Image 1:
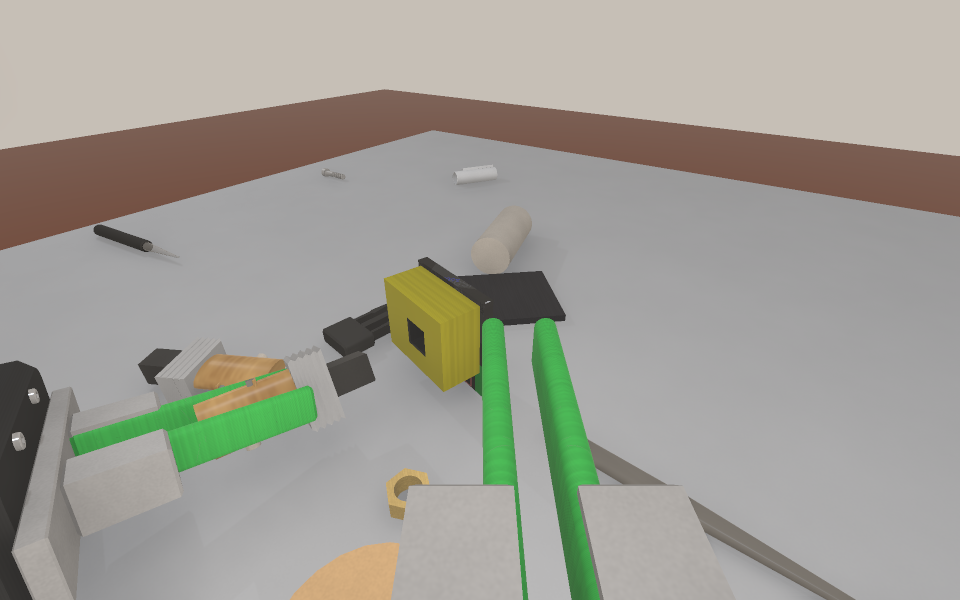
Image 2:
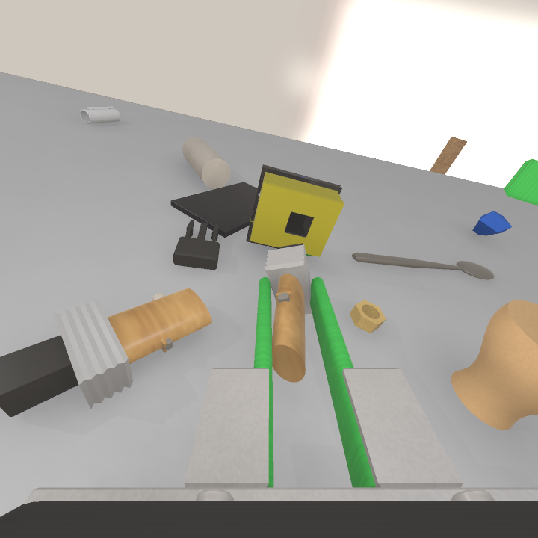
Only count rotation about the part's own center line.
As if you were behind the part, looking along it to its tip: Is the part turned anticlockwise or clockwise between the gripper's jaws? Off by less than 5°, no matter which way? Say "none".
Anticlockwise

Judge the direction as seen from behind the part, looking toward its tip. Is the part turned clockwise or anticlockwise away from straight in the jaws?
Anticlockwise

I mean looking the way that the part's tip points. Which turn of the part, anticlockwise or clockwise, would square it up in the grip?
Clockwise
